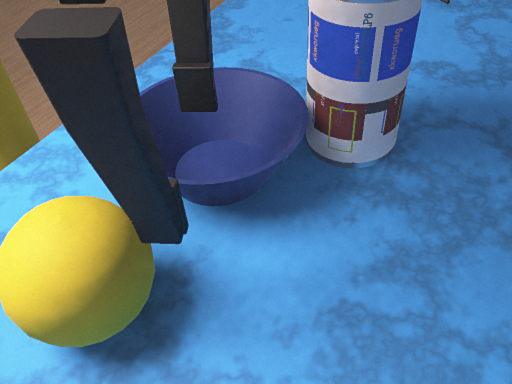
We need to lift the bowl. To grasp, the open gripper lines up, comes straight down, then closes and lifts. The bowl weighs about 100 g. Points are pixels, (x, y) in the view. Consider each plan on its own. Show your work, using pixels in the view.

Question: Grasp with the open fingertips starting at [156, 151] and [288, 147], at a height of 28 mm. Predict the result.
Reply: Way in: a finger hits the bowl at [298, 134].
Answer: A finger hits the bowl on the way in.

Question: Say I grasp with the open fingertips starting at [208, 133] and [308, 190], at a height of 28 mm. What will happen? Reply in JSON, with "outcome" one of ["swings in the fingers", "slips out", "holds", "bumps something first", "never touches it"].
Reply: Way in: clear.
The fingers overlap it by 19 mm from their tips.
Width at the pads: 16 mm
Once gripped, the pads press on it about 15° from head-on.
Weight: about 100 g
Center of mass: [216, 149], 55 mm horizontally from the middle of where it's gripped
That's more twist than the pads can resist.
Answer: {"outcome": "swings in the fingers"}
